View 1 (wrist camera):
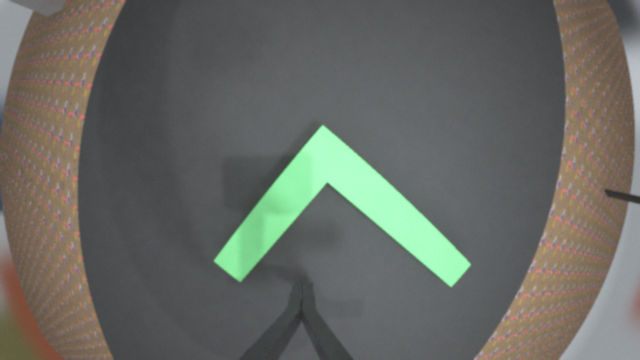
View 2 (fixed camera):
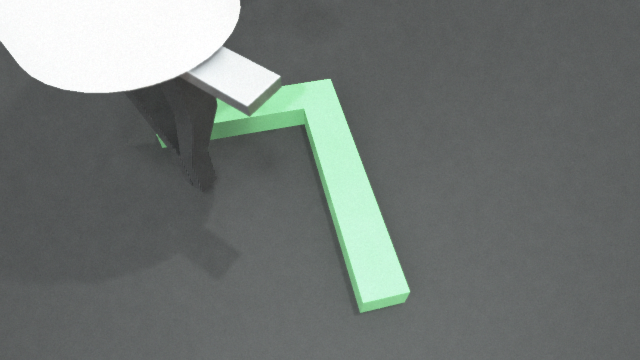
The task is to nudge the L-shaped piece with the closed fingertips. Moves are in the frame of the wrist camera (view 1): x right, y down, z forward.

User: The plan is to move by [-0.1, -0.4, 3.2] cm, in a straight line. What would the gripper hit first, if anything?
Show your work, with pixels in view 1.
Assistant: Path of the gripper's tip: [303, 289] to [305, 268]
Height above the table: 1.0 cm to -2.2 cm
After 1.0 cm, a finger hits the table at [305, 288].
Answer: The table

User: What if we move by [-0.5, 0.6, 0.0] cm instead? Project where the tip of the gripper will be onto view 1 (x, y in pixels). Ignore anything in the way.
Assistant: [297, 296]

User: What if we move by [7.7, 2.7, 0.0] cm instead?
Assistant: [402, 313]

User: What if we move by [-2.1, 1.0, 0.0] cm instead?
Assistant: [275, 299]
